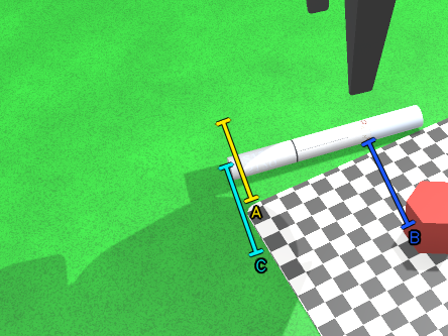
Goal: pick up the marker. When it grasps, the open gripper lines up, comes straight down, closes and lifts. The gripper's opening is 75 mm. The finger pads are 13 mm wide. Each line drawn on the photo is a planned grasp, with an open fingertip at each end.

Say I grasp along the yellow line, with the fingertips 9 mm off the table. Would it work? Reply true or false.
true
